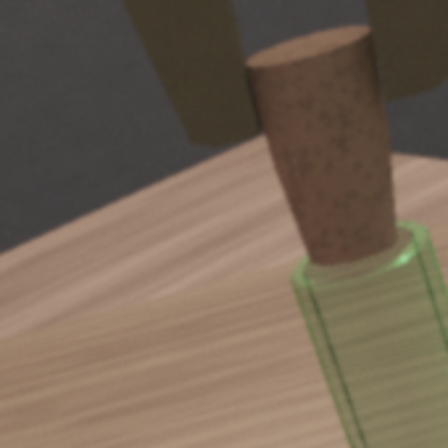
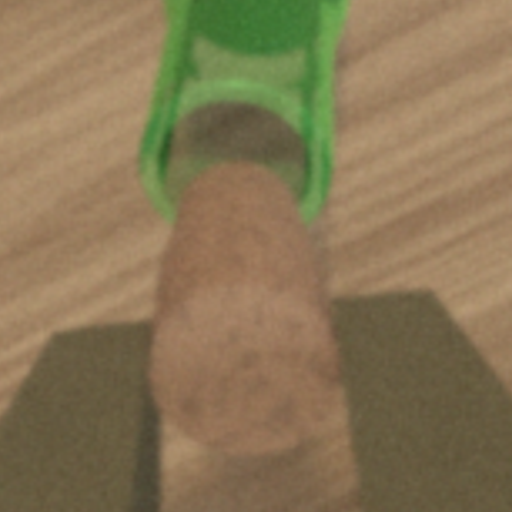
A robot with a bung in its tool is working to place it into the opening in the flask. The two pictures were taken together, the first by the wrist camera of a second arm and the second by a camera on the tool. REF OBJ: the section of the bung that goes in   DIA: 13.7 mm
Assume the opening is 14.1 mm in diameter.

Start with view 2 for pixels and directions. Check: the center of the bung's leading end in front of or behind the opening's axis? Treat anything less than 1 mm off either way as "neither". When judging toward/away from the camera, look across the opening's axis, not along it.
behind
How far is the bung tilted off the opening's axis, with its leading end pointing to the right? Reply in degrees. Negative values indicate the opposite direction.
-4
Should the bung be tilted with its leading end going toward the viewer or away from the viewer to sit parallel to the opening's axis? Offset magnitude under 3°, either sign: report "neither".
toward
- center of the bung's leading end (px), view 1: (353, 249)
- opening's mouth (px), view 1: (357, 253)
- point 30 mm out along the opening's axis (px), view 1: (277, 12)
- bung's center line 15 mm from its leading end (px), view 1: (325, 125)
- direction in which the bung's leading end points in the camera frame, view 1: [0.27, 0.86, 0.43]
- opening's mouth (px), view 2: (234, 169)
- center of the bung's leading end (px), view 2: (237, 215)
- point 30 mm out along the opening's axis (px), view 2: (207, 386)
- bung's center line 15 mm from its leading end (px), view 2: (241, 306)
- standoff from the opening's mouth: 1.9 mm
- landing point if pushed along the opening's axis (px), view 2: (238, 204)
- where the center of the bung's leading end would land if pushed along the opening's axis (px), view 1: (358, 263)
